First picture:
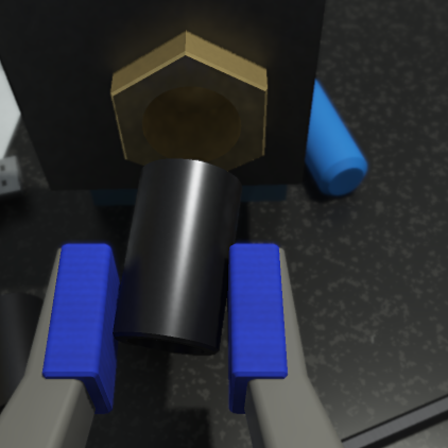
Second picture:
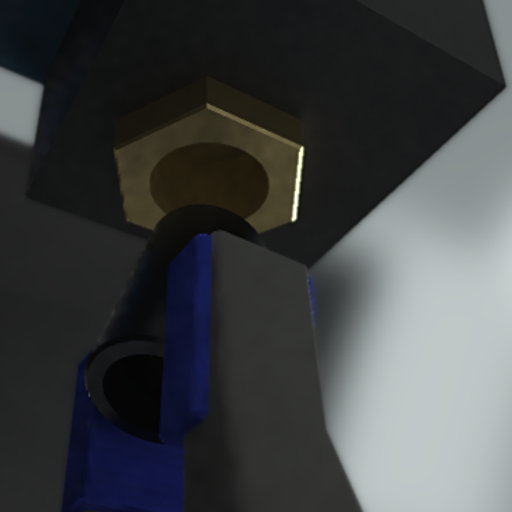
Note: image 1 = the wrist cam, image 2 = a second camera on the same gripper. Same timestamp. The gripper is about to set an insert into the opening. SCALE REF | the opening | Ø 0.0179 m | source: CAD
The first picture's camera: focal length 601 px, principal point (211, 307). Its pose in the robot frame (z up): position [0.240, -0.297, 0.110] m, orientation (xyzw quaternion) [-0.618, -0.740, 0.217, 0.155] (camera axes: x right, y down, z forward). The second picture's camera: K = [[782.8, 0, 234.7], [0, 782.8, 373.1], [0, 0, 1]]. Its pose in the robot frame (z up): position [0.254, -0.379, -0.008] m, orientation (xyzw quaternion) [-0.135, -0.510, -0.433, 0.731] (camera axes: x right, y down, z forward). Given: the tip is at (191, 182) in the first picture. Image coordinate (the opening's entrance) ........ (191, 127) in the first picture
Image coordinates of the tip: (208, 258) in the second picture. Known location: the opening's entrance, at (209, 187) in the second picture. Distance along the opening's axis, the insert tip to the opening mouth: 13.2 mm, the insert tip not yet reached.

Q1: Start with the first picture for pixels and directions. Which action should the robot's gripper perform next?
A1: Tilt the insert's rear end 7 deg right and 20 deg towards the camera, pivoting on its tip. Then guide it straight in.
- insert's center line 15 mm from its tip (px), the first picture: (178, 267)
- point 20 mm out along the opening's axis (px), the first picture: (189, 213)
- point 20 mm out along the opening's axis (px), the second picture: (208, 297)
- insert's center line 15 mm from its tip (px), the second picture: (182, 324)
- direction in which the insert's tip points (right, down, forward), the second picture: [0.19, -0.66, 0.72]
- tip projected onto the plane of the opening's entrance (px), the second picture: (208, 188)
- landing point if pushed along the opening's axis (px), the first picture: (192, 127)
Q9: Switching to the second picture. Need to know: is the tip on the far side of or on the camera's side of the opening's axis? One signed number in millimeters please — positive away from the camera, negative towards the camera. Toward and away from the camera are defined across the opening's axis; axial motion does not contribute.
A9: 0
